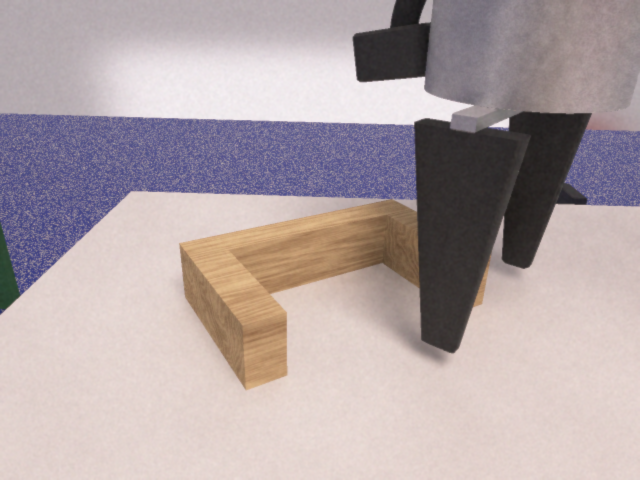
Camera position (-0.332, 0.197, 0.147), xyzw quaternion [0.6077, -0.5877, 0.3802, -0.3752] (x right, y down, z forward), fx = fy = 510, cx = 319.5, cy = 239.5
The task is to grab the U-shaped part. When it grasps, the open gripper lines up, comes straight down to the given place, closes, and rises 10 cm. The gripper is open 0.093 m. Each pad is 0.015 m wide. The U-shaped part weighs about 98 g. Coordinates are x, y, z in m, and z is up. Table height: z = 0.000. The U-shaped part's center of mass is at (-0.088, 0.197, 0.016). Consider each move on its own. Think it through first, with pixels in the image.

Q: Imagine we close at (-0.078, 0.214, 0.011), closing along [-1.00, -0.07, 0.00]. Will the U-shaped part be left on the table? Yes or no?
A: Open fingertips: (293, 230) and (294, 310)
Their height above the table: 0.011 m
Way in: clear.
The fingers overlap it by 0.022 m from their tips.
Width at the pads: 0.031 m
Once gripped, the pads press on it head-on.
Weight: about 98 g
Center of mass: (323, 264), 0.021 m horizontally from the middle of where it's gripped
The pads can hold that.
Answer: No

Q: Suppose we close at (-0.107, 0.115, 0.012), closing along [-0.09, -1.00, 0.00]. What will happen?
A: Open fingertips: (392, 287) and (579, 300)
Their height above the table: 0.012 m
Way in: clear.
The fingers overlap it by 0.020 m from their tips.
They meet a corner or a slope.
That's too steep for friction to hold.
Answer: It slips out as the fingers close.

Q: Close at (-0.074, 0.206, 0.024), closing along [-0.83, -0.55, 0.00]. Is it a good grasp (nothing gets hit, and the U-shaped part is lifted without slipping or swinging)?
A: Open fingertips: (270, 212) and (357, 275)
Their height above the table: 0.024 m
Way in: clear.
The fingers overlap it by 0.008 m from their tips.
Width at the pads: 0.019 m
Once gripped, the pads press on it head-on.
Weight: about 98 g
Center of mass: (323, 264), 0.019 m horizontally from the middle of where it's gripped
The pads can hold that.
Answer: Yes.
